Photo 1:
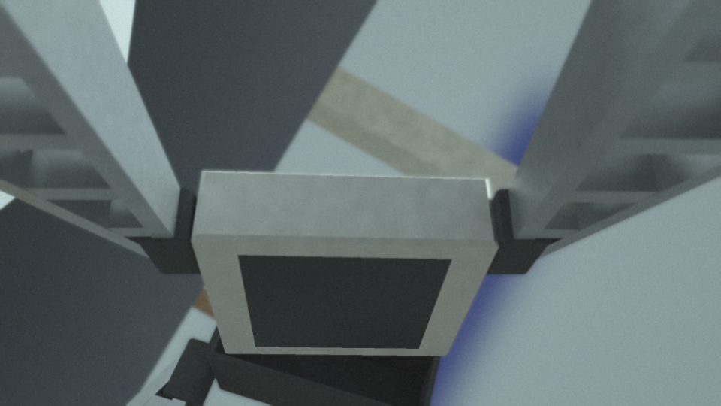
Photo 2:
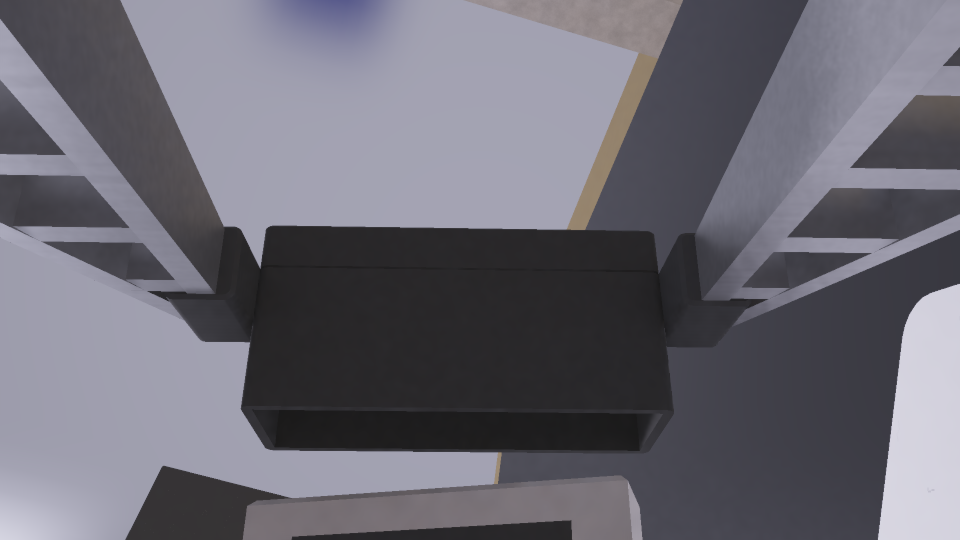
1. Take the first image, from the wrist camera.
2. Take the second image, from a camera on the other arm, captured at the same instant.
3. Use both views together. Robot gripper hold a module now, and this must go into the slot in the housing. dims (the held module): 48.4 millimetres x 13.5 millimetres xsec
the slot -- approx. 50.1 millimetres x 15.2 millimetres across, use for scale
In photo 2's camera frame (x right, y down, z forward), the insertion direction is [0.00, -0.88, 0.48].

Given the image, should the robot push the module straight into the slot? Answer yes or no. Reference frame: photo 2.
No. Turn the module 17° clockwise, as seen from its rear end. Move the module 1.7 mm to the right and 3.2 mm nearer to the camera. Then guide it straight in.
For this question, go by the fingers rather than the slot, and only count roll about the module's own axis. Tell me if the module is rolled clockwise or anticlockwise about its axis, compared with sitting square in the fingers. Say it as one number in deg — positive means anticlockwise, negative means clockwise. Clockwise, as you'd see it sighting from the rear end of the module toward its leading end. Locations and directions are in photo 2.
0
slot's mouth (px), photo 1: [324, 351]
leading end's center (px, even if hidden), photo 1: [337, 327]
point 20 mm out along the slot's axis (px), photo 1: [326, 316]
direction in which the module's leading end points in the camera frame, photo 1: [-0.06, 0.55, 0.83]
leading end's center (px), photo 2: [443, 500]
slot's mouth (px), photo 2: [458, 431]
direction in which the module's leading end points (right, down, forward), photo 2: [0.00, -0.88, 0.48]
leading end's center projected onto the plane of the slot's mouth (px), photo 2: [445, 439]
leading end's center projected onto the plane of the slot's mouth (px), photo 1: [336, 340]
